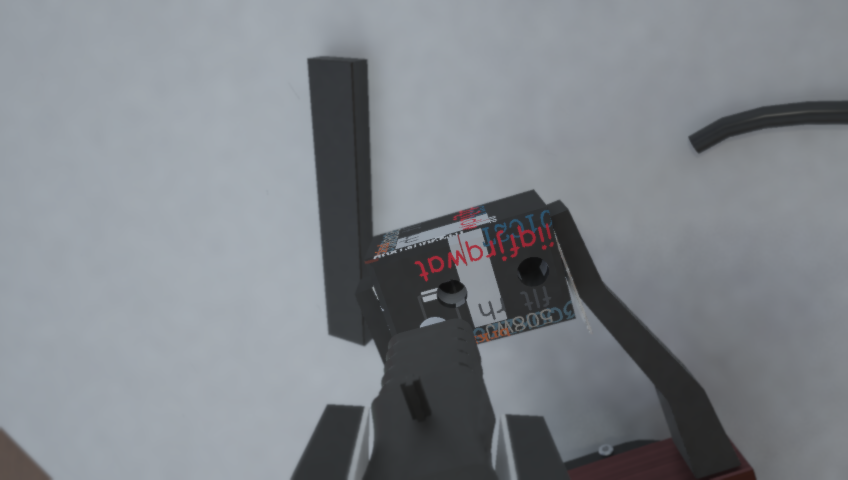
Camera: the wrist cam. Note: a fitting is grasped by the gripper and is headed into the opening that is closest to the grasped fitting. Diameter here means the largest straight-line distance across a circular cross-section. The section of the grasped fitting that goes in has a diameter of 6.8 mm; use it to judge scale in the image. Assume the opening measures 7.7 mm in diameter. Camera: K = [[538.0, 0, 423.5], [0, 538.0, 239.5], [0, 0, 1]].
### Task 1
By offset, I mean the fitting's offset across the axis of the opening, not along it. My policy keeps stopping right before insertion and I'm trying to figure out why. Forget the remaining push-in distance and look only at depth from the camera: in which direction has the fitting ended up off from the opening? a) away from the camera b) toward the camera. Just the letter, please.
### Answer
b
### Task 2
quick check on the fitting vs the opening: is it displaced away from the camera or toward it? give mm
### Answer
toward the camera, 1 mm
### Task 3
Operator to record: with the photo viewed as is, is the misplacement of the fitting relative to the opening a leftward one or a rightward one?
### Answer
Leftward
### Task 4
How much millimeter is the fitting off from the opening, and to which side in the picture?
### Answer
4 mm to the left
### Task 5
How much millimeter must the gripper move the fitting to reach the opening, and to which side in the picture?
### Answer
4 mm to the right
